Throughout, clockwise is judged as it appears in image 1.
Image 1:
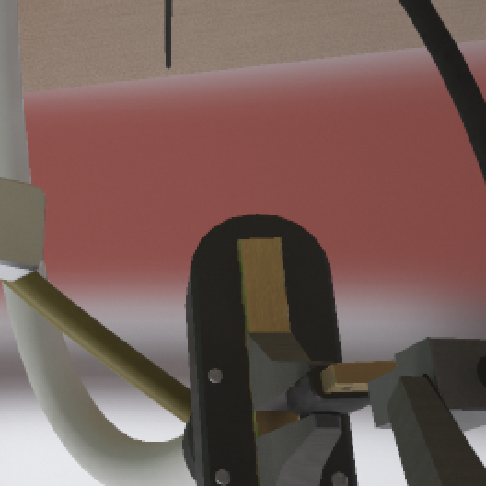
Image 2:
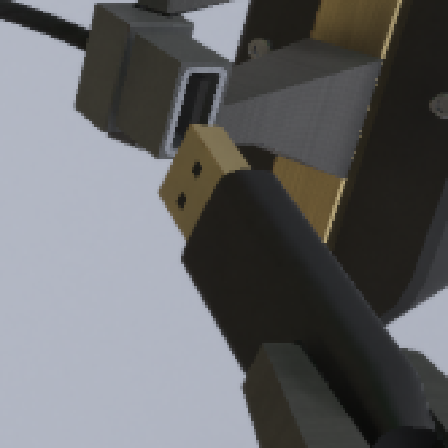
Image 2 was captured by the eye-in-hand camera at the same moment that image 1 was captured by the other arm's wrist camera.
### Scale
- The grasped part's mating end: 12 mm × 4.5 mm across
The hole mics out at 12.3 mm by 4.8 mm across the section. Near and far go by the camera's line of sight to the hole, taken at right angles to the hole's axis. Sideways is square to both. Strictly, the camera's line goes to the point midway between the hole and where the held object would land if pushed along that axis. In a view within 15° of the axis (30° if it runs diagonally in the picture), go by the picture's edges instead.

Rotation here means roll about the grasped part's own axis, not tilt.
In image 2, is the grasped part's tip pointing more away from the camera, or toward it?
away
